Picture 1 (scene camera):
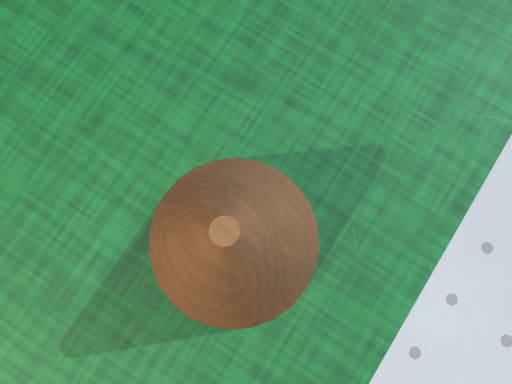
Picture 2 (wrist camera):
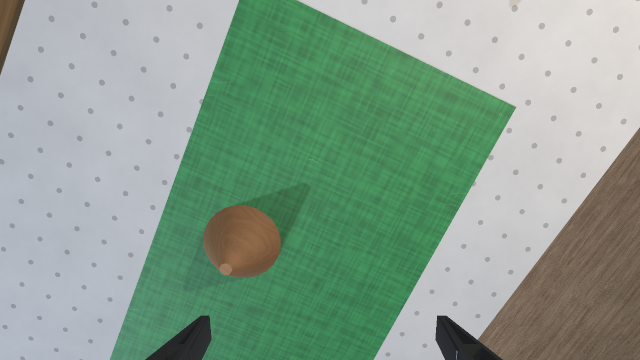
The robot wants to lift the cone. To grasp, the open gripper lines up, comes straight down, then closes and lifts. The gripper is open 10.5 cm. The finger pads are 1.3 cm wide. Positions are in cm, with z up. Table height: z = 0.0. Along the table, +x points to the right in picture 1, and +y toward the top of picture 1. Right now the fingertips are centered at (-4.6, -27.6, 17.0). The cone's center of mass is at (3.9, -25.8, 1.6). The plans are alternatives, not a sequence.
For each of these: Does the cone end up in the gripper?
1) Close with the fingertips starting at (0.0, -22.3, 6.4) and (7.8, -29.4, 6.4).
No
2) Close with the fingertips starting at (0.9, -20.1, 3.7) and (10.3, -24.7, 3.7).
No
